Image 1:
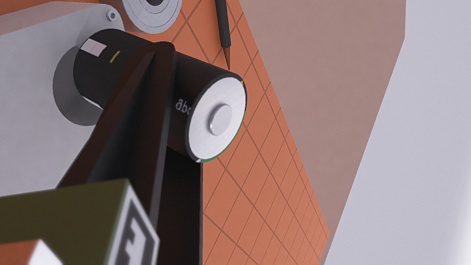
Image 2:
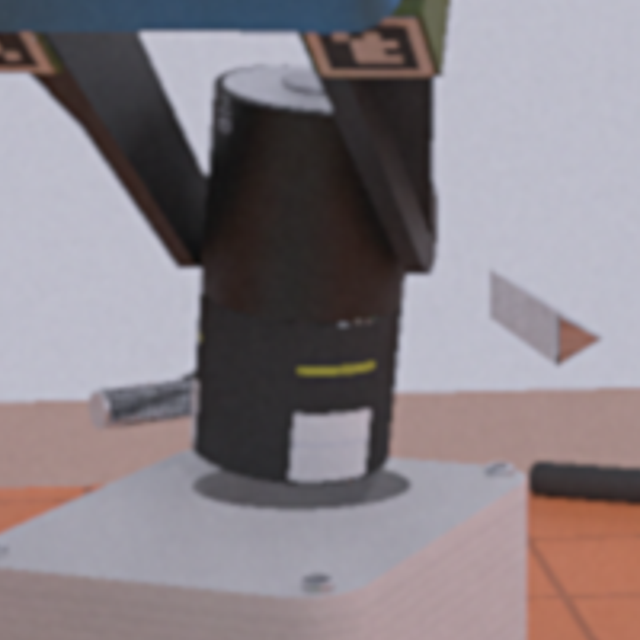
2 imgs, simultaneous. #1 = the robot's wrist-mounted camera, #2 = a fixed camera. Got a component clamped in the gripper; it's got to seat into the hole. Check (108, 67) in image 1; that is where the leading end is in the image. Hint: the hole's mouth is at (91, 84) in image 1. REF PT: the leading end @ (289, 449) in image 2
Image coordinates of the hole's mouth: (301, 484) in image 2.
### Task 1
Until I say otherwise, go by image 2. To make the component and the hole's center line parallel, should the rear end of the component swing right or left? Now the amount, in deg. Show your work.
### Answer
Leading end at (289, 449)
50 mm back along its center line: (312, 154)
If it were straight, that would be at (286, 145)
The difference has a component of 26.1 px right
At about 6.25 px/mm, that's 26.1 / 6.25 = 4.2 mm
Its rear end leans asin(4.2 / 50) = 5° that way, so its leading end points left
So: Left, 5°
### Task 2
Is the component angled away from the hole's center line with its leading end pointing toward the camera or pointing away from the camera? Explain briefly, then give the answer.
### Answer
If it were straight, the component would be seen about 78° from end-on
It's seen about 69° from end-on
Its rear end leans 78 - 69 = 9° toward the camera, so its leading end points away from the camera
So: Away
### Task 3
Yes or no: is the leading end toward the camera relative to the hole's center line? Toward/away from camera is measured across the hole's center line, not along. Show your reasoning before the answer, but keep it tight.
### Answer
Image 2: leading end at (289, 449), hole at (301, 484)
Image 1: leading end at (108, 67), hole at (91, 84)
Let g be the gap along the axis, d the offset away from image 2's camera, and s the offset to the right in image 2
s ≈ -1.9 mm
In image 2 it looks 5.9 mm out along the axis: 0.98 g + 0.22 d = 5.9
In image 1 it looks -8.7 mm across the axis (down is positive): -0.84 d + 0.54 s = -8.7
Solving: g = 4.0 mm, d = 9.1 mm
So: No
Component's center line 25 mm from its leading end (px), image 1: (148, 86)
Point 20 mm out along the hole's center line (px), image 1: (125, 92)
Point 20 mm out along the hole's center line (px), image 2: (300, 362)
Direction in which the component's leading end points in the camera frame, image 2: [-0.07, 0.95, 0.31]
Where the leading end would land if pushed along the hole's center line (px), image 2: (289, 472)
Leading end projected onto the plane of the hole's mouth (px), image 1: (102, 66)
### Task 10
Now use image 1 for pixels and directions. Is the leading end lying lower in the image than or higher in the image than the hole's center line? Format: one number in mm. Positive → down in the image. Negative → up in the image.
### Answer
-8.5
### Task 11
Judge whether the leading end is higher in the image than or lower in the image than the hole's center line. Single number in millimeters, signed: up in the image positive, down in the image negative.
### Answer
8.5
